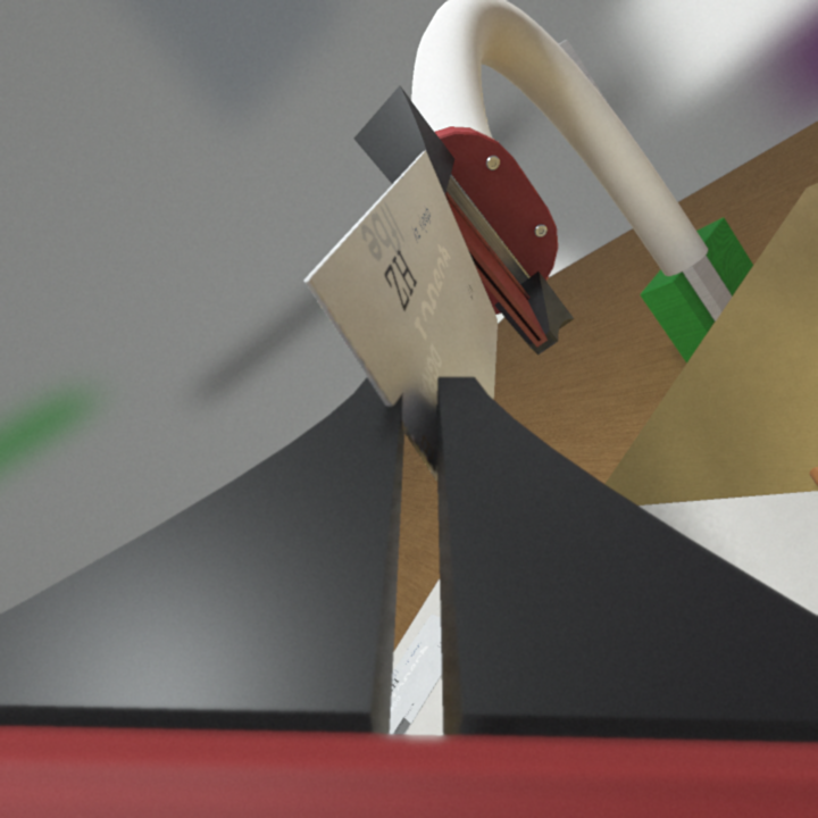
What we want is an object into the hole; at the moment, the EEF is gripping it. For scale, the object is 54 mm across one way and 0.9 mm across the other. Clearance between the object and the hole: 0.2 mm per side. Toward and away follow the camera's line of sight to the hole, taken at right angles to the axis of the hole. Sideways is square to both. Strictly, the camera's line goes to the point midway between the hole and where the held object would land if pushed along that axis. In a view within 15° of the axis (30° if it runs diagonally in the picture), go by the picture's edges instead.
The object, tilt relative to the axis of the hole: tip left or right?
right
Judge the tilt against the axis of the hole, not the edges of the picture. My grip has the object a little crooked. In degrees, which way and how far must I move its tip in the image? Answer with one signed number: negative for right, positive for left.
10°
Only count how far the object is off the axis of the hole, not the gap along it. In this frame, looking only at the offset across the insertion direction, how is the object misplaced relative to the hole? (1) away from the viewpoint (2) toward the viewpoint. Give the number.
2
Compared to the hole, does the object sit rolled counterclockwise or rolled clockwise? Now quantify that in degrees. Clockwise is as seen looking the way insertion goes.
clockwise, 15 deg
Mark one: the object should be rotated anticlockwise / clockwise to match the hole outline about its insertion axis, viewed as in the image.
anticlockwise
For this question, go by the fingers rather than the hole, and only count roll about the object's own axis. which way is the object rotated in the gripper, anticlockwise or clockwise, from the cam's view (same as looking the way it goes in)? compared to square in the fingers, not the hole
anticlockwise
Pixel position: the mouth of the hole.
(492, 283)
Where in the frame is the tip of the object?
(464, 244)
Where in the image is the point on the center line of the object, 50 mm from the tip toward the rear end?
(444, 324)
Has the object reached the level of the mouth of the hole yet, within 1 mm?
yes
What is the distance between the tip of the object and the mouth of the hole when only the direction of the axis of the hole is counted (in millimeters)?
1 mm
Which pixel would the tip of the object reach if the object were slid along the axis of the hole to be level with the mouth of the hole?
(464, 243)
